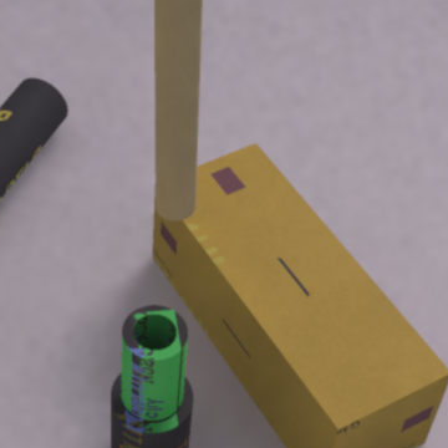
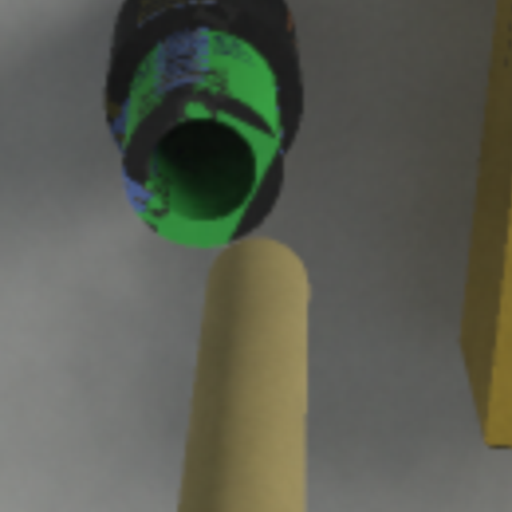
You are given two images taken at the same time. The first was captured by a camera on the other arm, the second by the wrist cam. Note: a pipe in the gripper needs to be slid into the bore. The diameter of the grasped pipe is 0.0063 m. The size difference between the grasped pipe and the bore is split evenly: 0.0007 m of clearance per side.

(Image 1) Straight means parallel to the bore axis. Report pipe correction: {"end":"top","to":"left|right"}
{"end":"top","to":"right"}
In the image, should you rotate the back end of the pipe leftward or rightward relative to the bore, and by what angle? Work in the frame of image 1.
Rightward, 2°
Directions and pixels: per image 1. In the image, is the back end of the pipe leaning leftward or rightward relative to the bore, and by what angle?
Leftward, 2°
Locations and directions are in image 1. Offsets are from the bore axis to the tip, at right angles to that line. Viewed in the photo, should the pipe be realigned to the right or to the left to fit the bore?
Left
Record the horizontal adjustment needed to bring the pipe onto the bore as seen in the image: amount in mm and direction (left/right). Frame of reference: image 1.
2 mm left
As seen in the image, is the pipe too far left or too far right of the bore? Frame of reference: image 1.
Too far right
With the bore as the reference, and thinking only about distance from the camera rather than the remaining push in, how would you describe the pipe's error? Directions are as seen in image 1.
Further from the camera than the target
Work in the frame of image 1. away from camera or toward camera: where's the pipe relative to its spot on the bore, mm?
away from camera, 3 mm
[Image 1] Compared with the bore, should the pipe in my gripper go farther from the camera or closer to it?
It should go closer to the camera.
